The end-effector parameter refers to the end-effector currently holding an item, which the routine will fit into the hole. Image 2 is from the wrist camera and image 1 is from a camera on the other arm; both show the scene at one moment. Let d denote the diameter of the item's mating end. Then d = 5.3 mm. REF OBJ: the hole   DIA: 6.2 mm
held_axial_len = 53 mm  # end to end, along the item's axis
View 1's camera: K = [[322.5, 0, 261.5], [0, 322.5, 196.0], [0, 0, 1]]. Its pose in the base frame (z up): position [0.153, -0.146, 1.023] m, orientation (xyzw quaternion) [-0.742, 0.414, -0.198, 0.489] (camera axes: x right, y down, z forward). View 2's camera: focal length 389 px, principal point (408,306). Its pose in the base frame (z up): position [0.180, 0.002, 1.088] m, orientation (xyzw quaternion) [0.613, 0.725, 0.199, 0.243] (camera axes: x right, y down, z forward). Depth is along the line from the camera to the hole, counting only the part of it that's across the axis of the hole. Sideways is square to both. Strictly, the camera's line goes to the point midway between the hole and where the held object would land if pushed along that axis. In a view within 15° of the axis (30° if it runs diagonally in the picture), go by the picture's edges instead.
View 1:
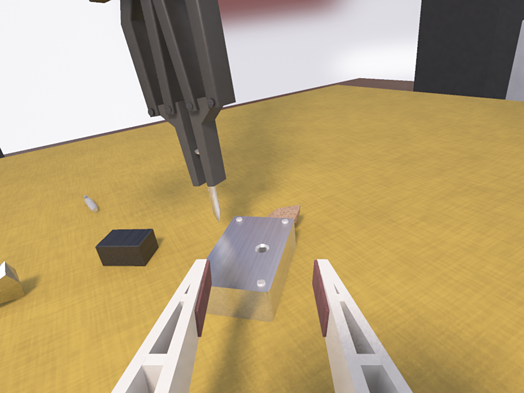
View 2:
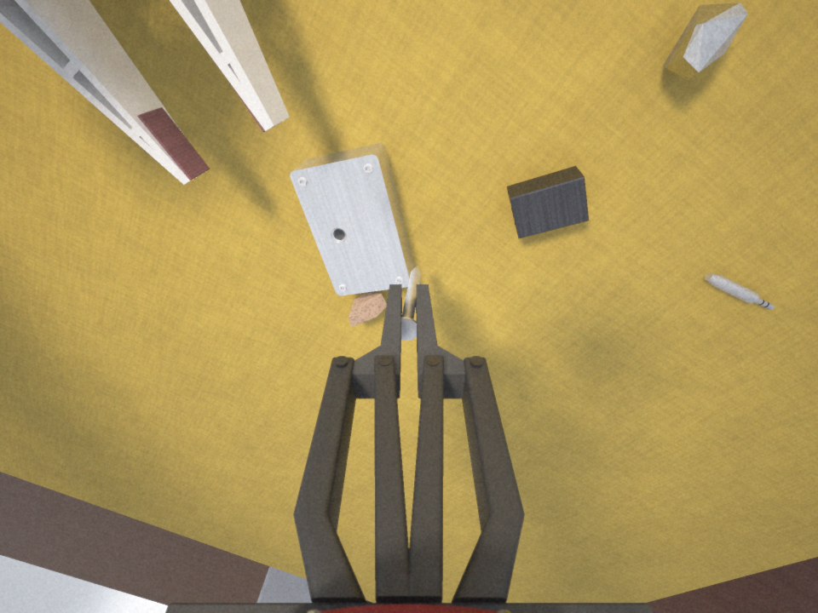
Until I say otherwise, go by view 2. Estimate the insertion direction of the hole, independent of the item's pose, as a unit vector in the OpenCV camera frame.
[0.11, -0.59, 0.80]
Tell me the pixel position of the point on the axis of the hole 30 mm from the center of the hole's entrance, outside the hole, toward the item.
(321,264)
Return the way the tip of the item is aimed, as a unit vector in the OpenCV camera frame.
[0.11, -0.58, 0.81]
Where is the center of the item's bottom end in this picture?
(417,266)
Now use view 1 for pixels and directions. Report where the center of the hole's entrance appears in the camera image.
(262,248)
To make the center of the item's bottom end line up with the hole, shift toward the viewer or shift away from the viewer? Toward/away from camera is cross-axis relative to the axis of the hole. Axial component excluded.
Toward
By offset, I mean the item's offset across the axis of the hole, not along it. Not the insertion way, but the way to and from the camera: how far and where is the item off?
36 mm too far from the camera
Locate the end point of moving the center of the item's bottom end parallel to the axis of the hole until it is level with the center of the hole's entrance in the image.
(219,225)
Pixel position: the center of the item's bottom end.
(218,221)
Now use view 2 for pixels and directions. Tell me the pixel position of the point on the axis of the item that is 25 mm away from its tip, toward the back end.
(412,292)
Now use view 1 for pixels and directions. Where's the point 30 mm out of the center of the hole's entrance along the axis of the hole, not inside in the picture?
(256,204)
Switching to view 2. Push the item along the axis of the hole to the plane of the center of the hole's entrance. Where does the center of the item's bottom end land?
(417,263)
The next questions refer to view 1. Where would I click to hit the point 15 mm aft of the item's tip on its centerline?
(214,202)
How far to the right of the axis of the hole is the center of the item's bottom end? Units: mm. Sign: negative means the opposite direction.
-24
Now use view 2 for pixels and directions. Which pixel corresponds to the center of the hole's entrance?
(338,235)
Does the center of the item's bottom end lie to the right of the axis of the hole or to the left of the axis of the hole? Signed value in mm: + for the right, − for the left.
44
